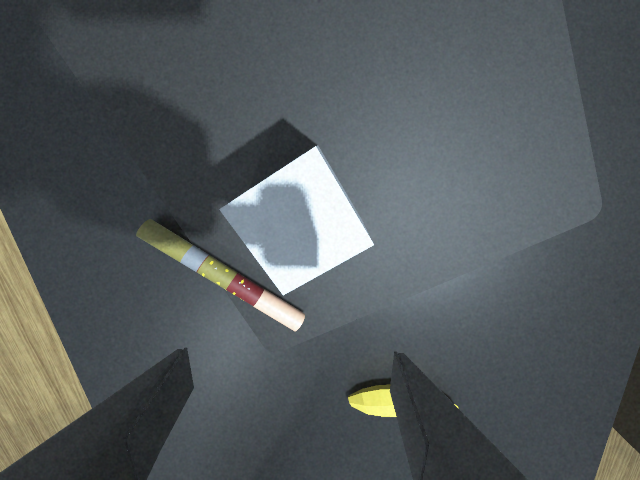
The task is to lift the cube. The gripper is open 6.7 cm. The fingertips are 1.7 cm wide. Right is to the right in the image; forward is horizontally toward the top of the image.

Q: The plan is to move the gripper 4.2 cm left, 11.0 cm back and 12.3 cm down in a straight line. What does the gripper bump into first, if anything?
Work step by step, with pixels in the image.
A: Path of the gripper's tip: (291, 369) to (262, 363)
Height above the table: 13.3 cm to 1.0 cm
Nothing is in the way.
Answer: Nothing
